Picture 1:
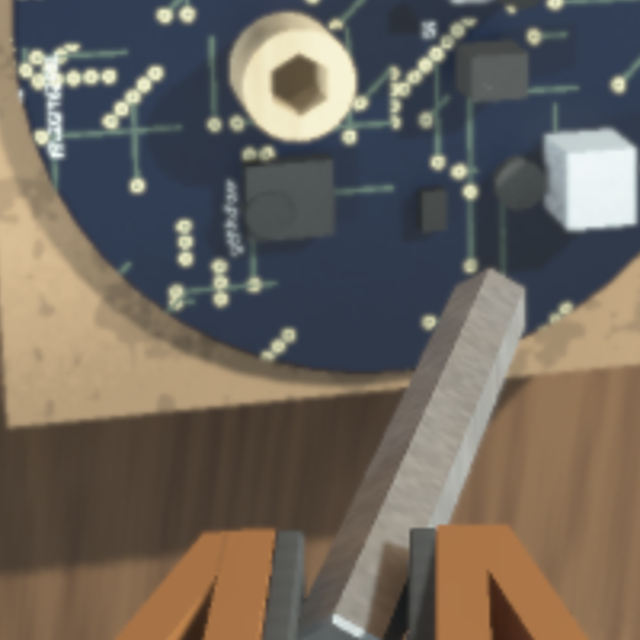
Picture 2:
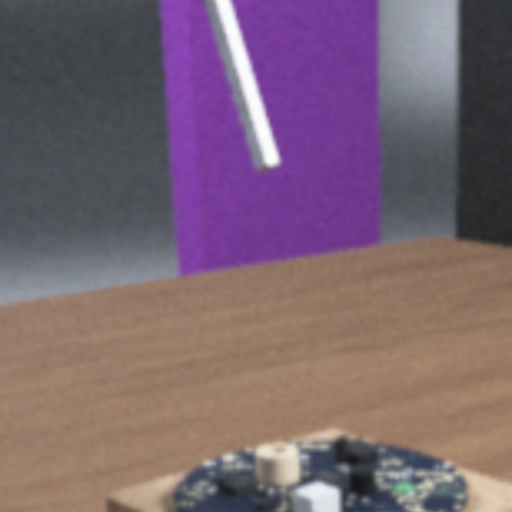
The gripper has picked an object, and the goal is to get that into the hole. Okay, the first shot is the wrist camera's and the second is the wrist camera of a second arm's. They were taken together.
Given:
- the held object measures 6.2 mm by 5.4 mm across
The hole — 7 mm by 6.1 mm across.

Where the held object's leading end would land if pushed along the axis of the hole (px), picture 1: [299, 78]
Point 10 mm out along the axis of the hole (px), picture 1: [318, 107]
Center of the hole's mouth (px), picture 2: [276, 450]
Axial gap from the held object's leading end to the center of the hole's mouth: 78.0 mm
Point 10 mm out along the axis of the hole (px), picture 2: [275, 416]
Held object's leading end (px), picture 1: [491, 304]
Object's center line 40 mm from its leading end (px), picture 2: [223, 23]
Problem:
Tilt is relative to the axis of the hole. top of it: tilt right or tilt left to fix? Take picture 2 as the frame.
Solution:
right
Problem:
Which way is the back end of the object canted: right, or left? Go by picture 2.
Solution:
It's canted left.
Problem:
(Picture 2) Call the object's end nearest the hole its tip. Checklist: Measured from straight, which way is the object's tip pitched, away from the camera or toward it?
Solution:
The tip is pitched 17.9° toward the camera.
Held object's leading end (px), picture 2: [267, 168]
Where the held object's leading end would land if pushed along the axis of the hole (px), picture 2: [278, 450]
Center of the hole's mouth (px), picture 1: [299, 85]
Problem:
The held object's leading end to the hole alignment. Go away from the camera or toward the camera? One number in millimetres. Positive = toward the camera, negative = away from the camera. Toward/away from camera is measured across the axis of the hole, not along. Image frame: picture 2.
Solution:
+0.4
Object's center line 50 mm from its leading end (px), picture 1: [373, 576]
